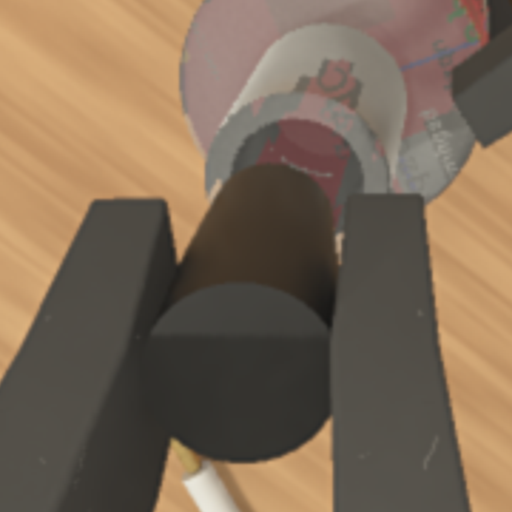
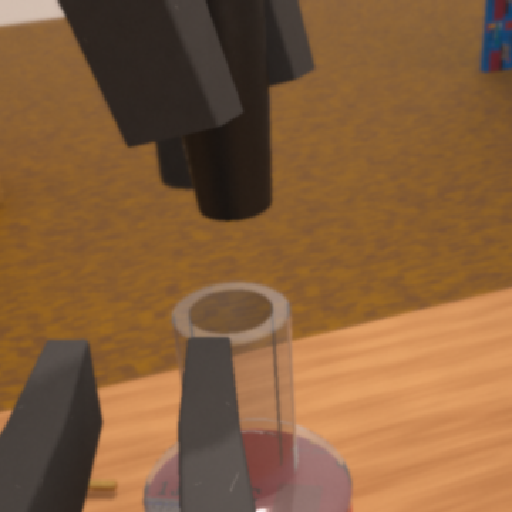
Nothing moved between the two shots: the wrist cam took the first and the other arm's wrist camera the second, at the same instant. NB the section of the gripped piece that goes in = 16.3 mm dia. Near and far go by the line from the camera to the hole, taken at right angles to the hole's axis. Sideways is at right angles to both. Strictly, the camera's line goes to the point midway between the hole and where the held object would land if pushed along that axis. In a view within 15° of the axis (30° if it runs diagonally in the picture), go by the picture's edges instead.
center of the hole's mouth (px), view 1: (297, 183)
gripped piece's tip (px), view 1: (272, 221)
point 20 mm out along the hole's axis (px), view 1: (276, 237)
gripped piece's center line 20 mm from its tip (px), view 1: (258, 289)
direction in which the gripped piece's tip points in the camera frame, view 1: [-0.06, -0.32, 0.94]
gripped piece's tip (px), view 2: (235, 203)
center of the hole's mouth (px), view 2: (230, 310)
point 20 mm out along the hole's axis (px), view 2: (222, 219)
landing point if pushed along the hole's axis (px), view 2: (244, 314)
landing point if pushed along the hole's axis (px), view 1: (297, 157)

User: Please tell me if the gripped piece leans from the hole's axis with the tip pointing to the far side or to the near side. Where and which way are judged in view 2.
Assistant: far side

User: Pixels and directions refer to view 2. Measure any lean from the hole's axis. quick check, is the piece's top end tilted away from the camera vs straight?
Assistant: no

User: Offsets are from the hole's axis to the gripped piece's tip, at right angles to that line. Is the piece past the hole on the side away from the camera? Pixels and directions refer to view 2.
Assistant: No

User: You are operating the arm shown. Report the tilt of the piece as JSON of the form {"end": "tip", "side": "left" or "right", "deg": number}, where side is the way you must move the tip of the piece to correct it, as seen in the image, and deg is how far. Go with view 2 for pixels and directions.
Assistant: {"end": "tip", "side": "left", "deg": 2.2}

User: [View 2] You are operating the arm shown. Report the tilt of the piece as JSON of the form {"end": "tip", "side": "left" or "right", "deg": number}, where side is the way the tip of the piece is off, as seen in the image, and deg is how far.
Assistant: {"end": "tip", "side": "right", "deg": 2.2}

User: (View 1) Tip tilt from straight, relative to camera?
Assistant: 1.5° away from the camera.
